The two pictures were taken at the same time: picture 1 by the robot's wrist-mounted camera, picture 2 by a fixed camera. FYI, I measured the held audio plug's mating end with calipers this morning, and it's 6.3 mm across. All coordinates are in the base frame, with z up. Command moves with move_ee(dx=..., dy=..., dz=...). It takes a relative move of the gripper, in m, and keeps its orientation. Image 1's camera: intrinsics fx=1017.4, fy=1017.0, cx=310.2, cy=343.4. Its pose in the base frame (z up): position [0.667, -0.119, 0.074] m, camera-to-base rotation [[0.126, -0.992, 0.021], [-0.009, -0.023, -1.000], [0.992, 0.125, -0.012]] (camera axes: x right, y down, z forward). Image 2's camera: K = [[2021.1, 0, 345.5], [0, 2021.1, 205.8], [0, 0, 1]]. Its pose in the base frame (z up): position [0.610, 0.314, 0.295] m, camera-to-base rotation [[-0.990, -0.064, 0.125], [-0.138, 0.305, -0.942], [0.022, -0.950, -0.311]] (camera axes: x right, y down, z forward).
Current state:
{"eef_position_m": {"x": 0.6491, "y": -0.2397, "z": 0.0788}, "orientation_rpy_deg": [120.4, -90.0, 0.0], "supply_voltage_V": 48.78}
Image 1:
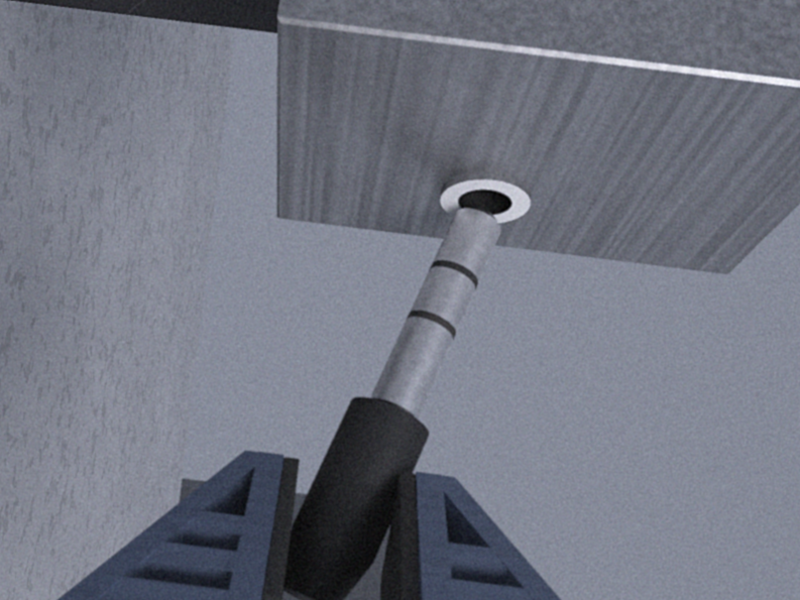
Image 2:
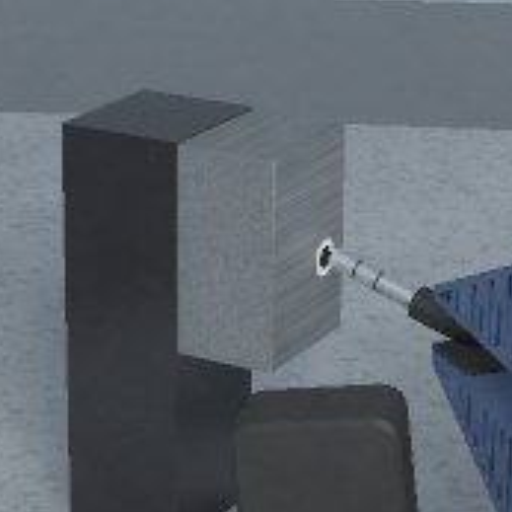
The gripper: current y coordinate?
-0.2397 m
